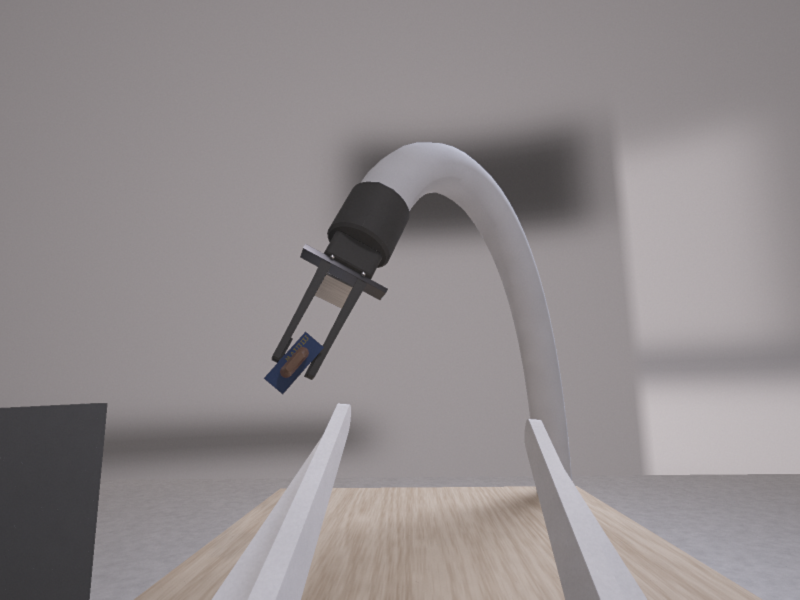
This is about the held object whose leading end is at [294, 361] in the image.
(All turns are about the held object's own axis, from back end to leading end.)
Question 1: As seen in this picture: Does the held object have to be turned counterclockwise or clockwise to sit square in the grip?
Counterclockwise

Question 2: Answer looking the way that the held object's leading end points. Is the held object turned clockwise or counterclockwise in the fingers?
Counterclockwise

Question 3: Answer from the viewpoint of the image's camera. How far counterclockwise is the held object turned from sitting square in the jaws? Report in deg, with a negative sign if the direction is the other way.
-13

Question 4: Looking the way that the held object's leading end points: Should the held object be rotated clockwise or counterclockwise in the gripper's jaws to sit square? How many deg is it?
Clockwise, 13 degrees
